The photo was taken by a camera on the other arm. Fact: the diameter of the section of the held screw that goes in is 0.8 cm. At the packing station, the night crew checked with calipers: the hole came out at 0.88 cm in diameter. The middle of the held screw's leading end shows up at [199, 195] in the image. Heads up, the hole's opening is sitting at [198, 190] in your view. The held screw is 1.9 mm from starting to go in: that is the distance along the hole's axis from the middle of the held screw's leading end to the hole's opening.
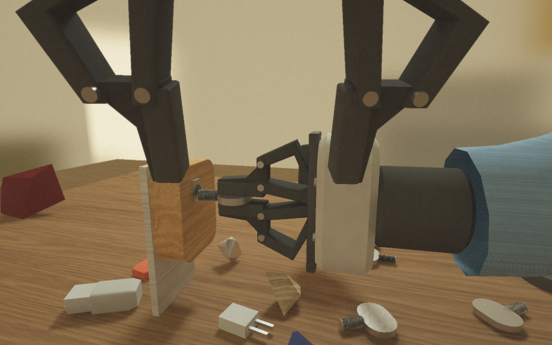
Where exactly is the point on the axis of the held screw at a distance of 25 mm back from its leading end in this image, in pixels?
[234, 195]

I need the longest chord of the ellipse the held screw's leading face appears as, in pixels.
11 px

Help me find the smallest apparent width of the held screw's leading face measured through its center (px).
4 px

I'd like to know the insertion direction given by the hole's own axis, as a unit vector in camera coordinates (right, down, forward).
[-0.98, -0.04, 0.22]

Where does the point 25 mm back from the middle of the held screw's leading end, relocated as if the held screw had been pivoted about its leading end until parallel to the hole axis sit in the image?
[233, 197]

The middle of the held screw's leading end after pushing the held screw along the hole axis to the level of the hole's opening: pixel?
[196, 194]

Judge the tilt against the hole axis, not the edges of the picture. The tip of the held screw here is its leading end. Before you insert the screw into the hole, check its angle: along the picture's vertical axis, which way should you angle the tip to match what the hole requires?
Up

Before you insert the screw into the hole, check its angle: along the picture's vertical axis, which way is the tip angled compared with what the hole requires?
Down

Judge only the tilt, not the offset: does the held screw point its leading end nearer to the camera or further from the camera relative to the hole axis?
nearer

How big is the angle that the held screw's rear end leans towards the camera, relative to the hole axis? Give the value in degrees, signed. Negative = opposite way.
-6
